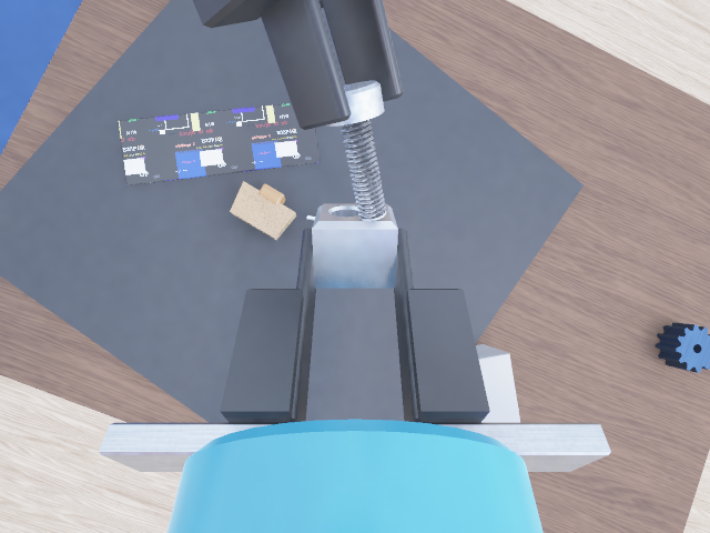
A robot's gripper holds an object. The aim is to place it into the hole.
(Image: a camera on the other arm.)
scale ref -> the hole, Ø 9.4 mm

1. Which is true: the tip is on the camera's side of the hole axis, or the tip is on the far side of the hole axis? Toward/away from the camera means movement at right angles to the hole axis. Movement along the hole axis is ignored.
camera's side
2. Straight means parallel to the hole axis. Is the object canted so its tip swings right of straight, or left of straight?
Right
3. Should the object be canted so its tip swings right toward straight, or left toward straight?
Left
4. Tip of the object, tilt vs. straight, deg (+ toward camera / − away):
-6°
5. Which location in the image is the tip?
[373, 215]
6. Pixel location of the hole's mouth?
[346, 211]
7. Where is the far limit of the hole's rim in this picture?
[347, 206]
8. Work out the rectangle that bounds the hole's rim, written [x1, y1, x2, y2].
[331, 206, 362, 215]
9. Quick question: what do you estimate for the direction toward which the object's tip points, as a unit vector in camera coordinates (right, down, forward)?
[0.20, 0.83, 0.52]
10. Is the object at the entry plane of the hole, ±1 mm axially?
yes
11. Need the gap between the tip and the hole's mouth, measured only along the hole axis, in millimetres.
0.9 mm
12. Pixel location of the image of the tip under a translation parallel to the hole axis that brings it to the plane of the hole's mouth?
[372, 218]
